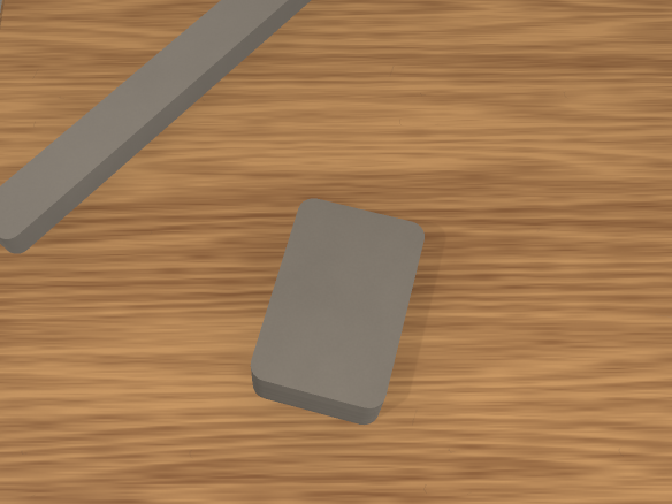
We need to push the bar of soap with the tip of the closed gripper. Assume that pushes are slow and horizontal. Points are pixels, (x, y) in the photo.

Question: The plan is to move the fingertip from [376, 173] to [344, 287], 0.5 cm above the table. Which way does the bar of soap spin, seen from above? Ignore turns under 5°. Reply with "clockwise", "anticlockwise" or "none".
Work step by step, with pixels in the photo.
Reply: In the photo, it goes mostly down.
The center of mass is at [338, 309]. Projected to the push's height, it's at [337, 316].
The push's line passes through the center of mass.
Pushing down, through the center of mass, slides it with almost no turn.
Answer: none
